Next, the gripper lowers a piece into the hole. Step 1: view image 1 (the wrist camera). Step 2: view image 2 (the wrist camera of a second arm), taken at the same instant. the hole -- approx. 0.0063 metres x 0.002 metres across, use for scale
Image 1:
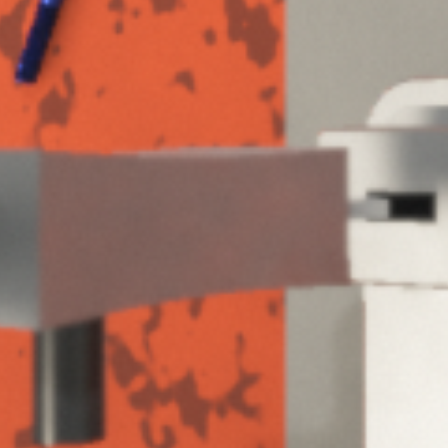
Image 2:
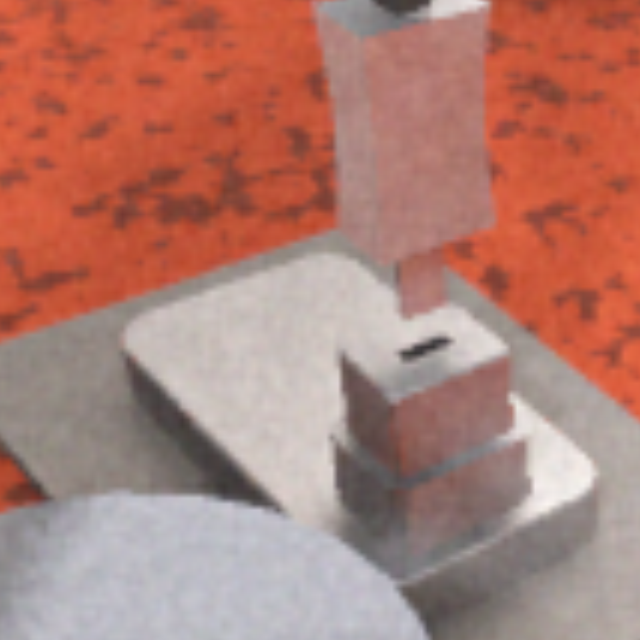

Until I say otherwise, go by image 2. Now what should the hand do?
It's lined up and straight, so guide it straight in.
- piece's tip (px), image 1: (359, 207)
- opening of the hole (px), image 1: (399, 206)
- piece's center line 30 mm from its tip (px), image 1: (33, 229)
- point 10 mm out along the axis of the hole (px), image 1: (318, 212)
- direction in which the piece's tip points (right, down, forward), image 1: [0.53, -0.01, 0.85]
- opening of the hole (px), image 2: (424, 347)
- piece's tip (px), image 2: (423, 310)
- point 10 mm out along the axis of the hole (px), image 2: (419, 273)
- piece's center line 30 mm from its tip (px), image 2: (405, 60)
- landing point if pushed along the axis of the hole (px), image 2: (425, 348)
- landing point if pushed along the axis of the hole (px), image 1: (399, 204)
